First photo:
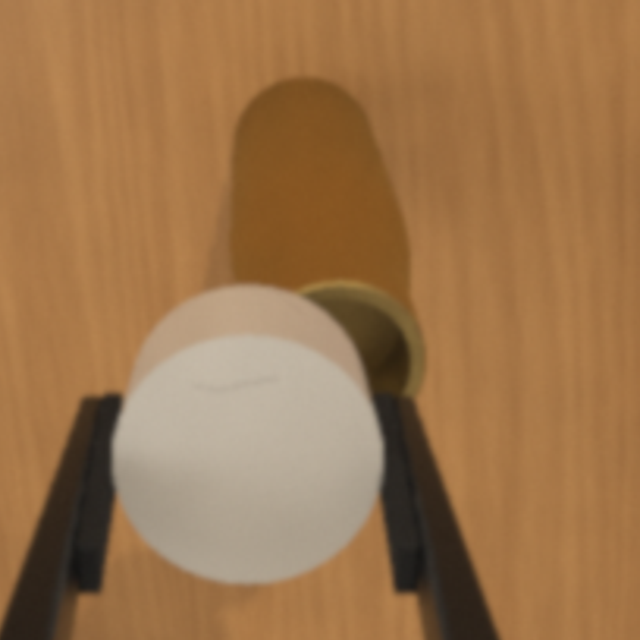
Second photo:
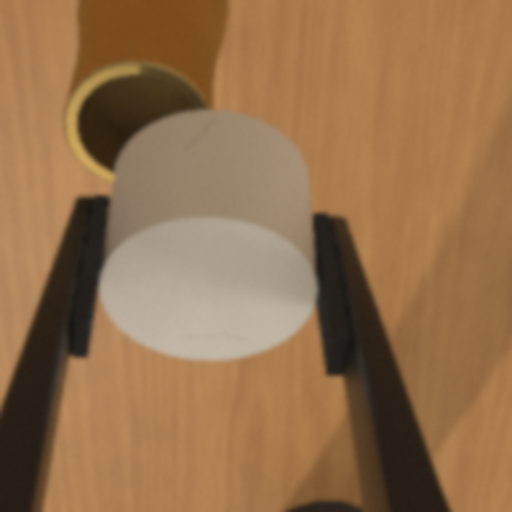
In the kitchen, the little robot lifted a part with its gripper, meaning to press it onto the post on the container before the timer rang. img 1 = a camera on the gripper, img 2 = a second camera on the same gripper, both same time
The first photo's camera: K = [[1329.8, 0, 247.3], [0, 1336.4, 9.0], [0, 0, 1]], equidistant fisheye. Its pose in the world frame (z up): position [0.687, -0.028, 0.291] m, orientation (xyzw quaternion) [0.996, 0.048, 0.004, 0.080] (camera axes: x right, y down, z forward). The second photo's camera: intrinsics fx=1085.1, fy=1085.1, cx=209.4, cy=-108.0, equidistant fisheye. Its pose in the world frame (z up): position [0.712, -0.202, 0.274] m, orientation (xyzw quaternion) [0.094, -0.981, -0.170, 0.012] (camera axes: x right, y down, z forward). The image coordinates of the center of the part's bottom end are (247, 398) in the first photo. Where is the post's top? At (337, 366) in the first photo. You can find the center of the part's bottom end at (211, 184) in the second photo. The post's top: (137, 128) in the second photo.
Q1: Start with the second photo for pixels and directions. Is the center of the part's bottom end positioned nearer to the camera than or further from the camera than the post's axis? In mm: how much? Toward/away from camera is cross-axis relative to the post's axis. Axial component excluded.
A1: further, 2 mm
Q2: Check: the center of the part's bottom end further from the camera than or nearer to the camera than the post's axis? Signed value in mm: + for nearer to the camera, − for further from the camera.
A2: -2
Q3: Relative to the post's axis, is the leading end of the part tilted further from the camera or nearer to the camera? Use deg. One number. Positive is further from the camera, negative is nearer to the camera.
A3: -7
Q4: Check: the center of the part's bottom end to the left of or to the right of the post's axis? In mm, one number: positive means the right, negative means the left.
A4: 12
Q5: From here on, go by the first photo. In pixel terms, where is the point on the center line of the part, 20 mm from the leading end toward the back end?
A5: (247, 453)
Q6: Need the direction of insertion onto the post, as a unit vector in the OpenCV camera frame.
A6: [0.00, -0.16, 0.99]
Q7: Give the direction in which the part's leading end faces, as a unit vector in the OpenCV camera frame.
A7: [0.00, -0.03, 1.00]
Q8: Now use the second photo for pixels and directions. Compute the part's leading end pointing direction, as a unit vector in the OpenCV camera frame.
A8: [0.02, -0.45, 0.89]
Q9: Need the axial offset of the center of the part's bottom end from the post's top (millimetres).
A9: 13 mm
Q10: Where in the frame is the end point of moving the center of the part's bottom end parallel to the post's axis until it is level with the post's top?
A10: (211, 141)
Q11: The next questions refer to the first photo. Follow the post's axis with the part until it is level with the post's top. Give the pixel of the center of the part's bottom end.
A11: (247, 358)
